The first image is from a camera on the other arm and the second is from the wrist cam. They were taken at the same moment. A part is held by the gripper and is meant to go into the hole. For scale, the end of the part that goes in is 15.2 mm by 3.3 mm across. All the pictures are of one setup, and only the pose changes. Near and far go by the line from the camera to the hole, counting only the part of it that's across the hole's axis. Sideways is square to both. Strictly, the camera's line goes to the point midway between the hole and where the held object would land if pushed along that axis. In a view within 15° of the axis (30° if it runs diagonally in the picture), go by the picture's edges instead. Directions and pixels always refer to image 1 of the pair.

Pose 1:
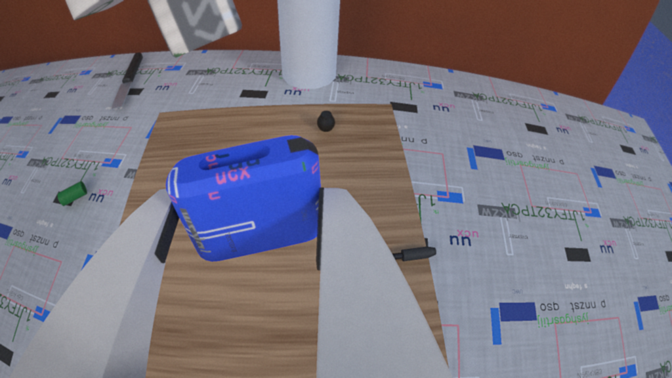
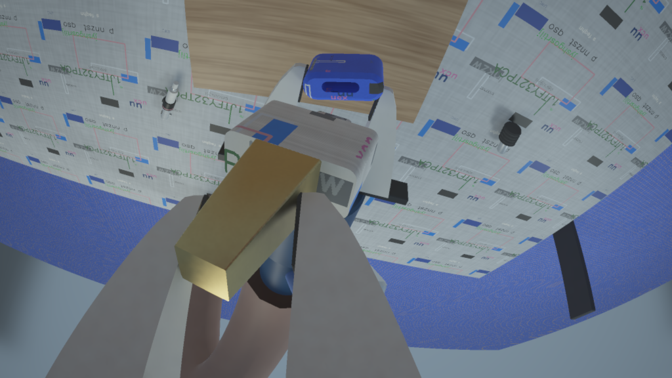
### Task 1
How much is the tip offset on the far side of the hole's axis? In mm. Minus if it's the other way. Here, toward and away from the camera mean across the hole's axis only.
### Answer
0.0
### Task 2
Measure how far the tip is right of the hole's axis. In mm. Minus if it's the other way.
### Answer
0.0
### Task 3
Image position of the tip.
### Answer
(207, 42)

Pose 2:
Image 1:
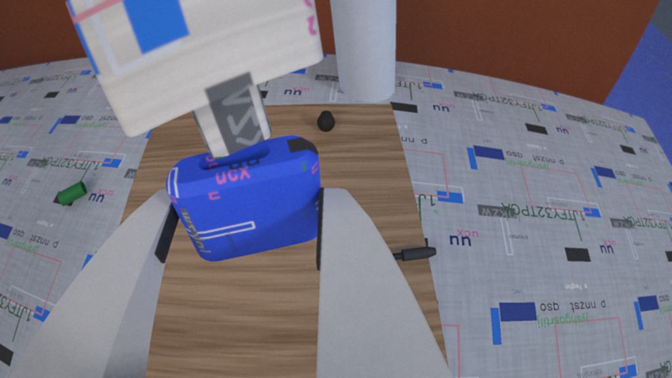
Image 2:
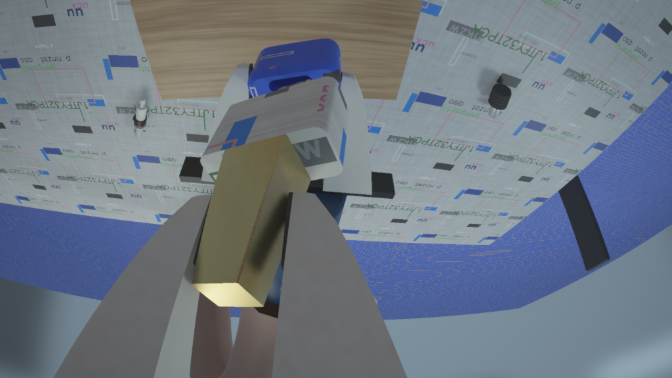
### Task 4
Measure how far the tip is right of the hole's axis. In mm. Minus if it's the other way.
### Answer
2.5
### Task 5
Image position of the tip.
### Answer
(241, 145)

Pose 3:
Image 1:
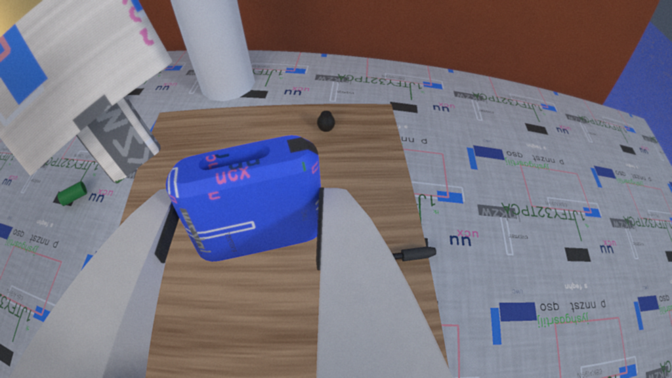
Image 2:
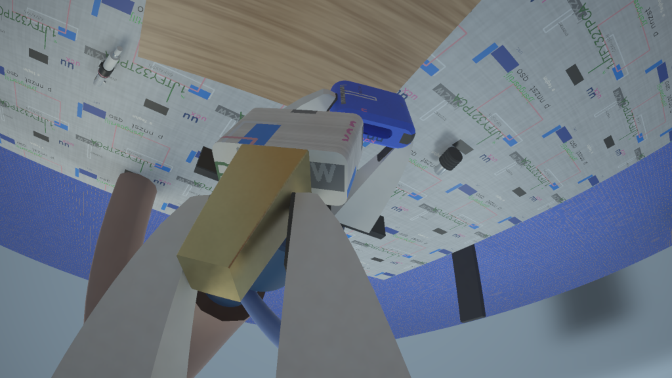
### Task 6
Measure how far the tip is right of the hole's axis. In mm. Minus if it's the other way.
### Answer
-22.6
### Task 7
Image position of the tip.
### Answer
(137, 165)

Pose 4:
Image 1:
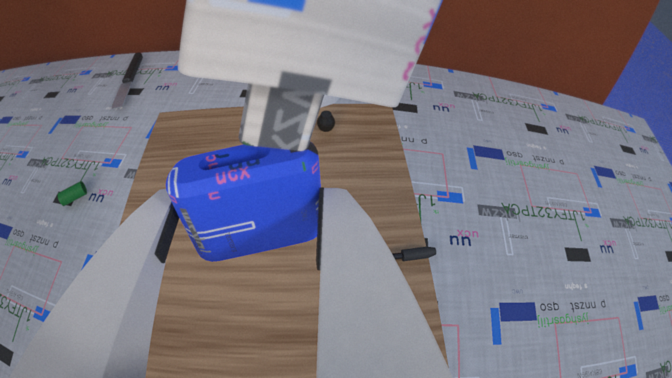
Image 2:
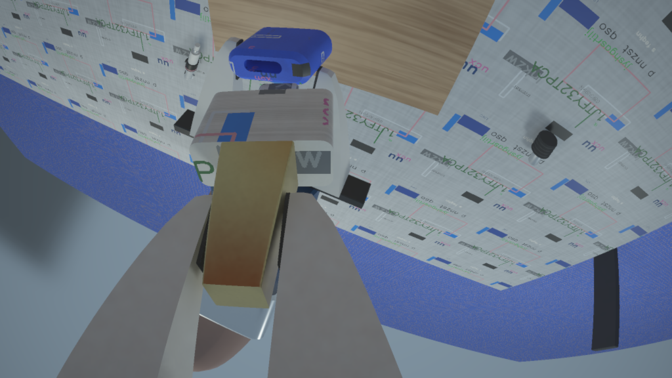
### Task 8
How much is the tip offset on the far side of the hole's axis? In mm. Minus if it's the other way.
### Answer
-5.7
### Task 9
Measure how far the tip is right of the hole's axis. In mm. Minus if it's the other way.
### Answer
9.3
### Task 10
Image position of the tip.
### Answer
(273, 143)

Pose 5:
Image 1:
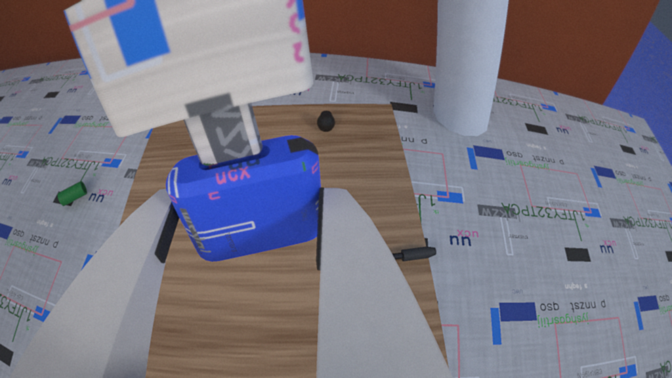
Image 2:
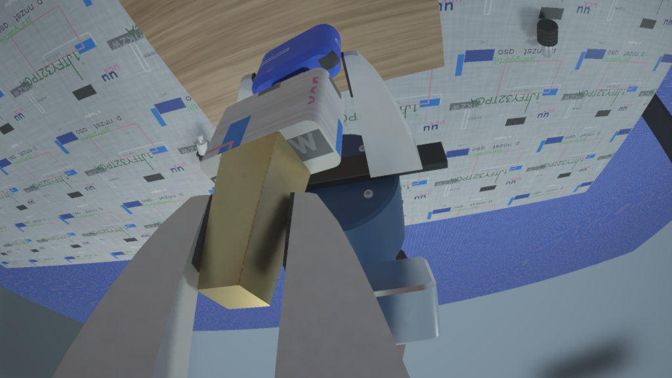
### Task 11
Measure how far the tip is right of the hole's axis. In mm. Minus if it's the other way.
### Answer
-0.4
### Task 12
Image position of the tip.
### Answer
(231, 155)
